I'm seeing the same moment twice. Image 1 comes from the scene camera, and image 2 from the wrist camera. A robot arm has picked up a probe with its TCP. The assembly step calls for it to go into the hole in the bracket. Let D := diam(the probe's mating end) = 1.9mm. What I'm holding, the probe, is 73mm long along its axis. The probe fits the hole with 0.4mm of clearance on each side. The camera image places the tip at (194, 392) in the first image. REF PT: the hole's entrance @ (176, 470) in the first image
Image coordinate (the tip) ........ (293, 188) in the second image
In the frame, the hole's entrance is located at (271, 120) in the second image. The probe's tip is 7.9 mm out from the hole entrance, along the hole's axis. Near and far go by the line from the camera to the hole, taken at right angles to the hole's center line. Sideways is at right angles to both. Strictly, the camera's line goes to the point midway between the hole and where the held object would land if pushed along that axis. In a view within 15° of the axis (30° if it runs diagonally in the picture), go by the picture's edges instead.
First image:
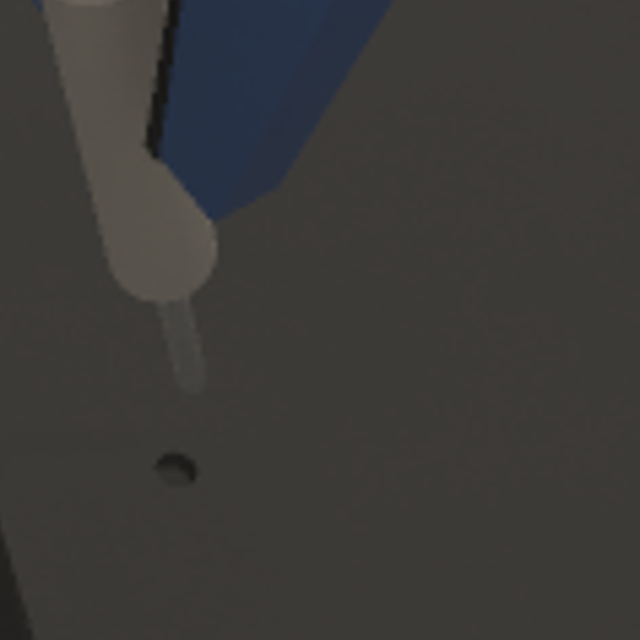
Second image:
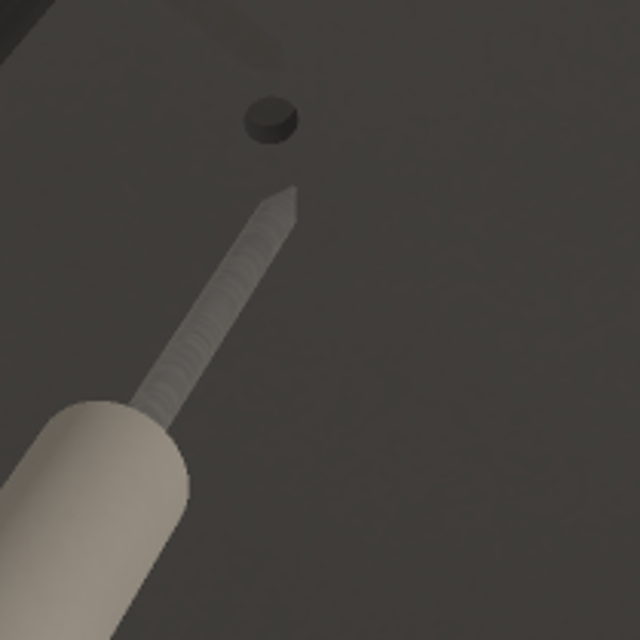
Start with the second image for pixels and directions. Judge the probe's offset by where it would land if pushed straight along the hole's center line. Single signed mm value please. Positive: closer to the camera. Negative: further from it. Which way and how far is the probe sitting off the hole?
1
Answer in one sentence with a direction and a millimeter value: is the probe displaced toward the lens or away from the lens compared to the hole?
It is displaced 1 mm toward the lens.
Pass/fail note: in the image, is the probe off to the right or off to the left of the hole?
Off to the right
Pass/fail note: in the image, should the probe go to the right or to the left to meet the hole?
To the left
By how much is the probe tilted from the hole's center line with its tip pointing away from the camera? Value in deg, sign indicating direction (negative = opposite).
+8
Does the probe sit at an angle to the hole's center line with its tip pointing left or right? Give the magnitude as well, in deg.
right, 20°
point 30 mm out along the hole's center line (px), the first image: (277, 216)
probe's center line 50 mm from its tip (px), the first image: (127, 101)
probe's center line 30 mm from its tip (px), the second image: (73, 533)
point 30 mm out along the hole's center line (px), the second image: (317, 497)
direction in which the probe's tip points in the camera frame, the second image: [0.24, -0.25, 0.94]
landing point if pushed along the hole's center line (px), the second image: (282, 103)
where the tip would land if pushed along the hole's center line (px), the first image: (169, 456)
